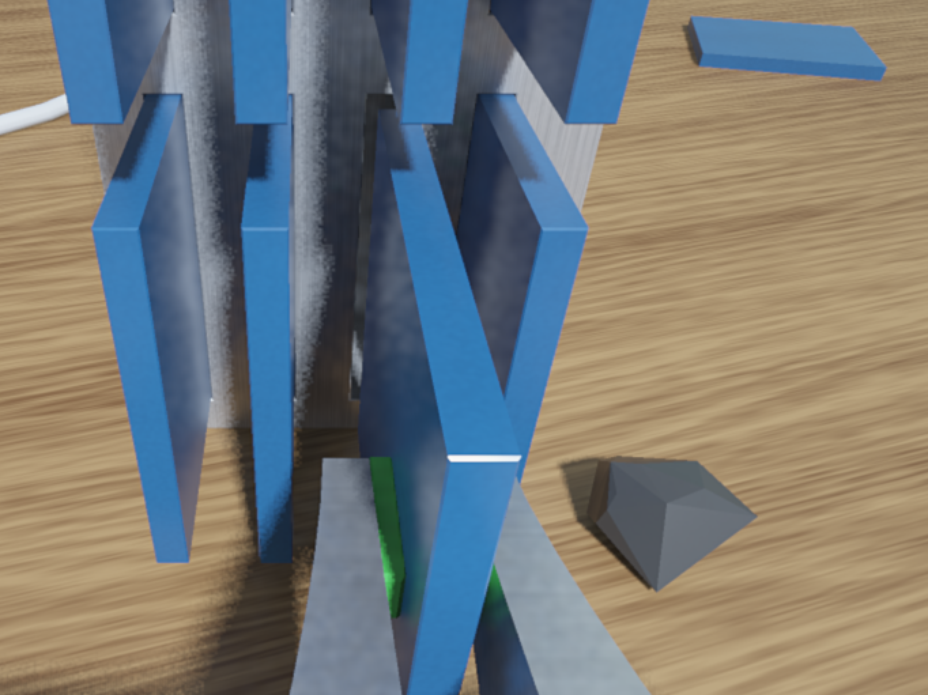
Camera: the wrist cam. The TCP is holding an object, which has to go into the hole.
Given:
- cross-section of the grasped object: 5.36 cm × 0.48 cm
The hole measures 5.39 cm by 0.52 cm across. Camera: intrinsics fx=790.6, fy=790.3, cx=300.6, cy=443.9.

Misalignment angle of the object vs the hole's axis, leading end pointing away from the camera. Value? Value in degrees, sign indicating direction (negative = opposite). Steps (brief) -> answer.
Leading end at (382, 293)
50 mm back along its center line: (420, 556)
If it were straight, that would be at (420, 557)
The difference has a component of 0.6 px toward the camera
At about 6.25 px/mm, that's 0.6 / 6.25 = 0.1 mm
Its rear end leans asin(0.1 / 50) = 0° that way
Answer: 0
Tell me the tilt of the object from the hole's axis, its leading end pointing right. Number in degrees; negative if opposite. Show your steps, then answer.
Leading end at (382, 293)
50 mm back along its center line: (420, 556)
If it were straight, that would be at (420, 557)
The difference has a component of 0.2 px right
At about 9.93 px/mm, that's 0.2 / 9.93 = 0.0 mm
Its rear end leans asin(0.0 / 50) = 0° that way
Answer: 0
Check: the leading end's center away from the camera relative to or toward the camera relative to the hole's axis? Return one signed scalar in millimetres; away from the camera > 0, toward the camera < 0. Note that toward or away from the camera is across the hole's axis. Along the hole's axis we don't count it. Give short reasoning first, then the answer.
Leading end at (382, 293), hole at (373, 269)
Gap along the axis ≈ 10.7 mm
Pushed straight in, it lands at (377, 257)
Its miss has a component of 10.8 px toward the camera
Scale that way ≈ 5.56 px/mm
Offset = 10.8 / 5.56 = 1.9 mm
Answer: -1.9
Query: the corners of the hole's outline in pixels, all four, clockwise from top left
(366, 94), (404, 94), (378, 399), (350, 399)
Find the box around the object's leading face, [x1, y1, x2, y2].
[357, 108, 416, 429]
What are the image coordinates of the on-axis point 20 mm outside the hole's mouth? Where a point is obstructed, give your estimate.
(383, 341)
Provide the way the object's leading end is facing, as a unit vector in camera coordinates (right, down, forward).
[0.00, -0.67, 0.74]
